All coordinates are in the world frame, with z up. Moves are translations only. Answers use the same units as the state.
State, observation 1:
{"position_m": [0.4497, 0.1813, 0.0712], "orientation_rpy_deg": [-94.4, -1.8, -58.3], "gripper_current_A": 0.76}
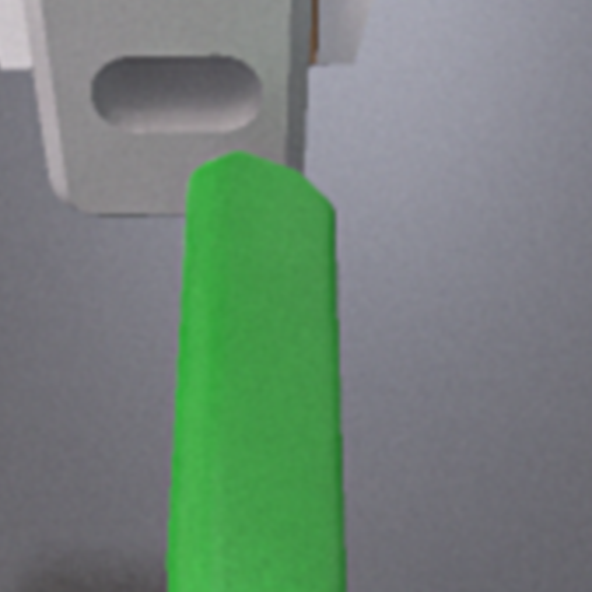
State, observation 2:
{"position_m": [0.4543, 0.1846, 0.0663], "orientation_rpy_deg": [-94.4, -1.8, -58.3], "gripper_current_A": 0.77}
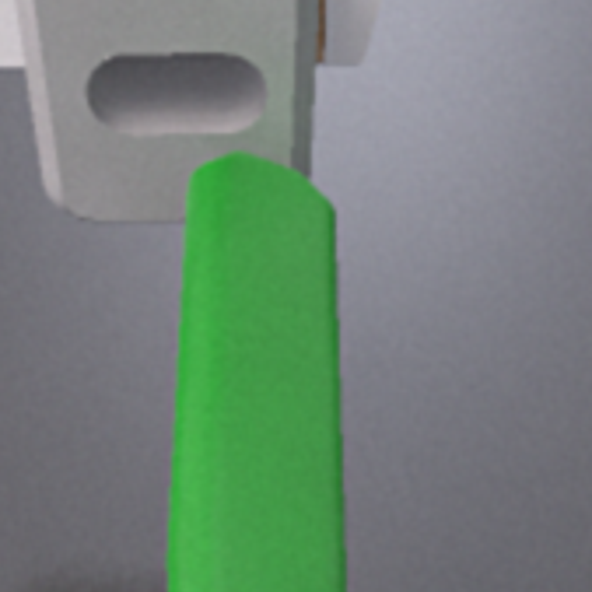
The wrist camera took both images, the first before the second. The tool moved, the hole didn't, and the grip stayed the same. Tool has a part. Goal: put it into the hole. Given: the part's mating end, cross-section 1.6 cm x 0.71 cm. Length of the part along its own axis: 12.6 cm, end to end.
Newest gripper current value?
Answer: 0.77 A
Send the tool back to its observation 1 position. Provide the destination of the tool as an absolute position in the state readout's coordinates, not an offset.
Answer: [0.4497, 0.1813, 0.0712]
